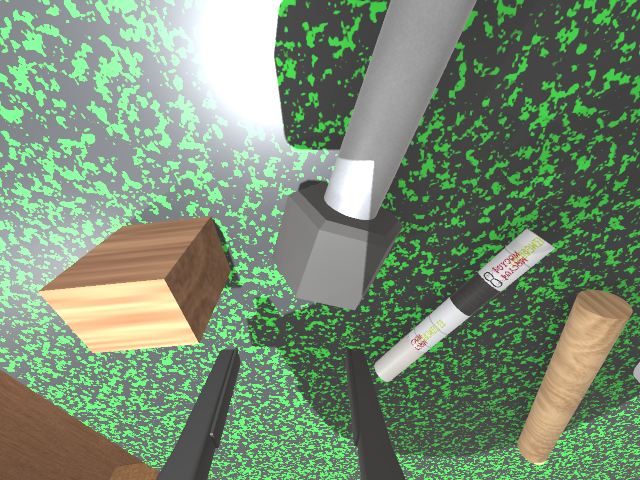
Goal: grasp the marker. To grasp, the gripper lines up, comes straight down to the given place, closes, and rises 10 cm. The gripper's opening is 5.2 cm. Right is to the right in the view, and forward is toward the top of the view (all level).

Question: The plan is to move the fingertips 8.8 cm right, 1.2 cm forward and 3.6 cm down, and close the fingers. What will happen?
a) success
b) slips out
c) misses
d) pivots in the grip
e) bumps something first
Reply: e

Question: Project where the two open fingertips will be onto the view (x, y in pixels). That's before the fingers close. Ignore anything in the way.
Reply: [403, 285] and [491, 285]

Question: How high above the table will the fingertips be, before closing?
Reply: 1.3 cm
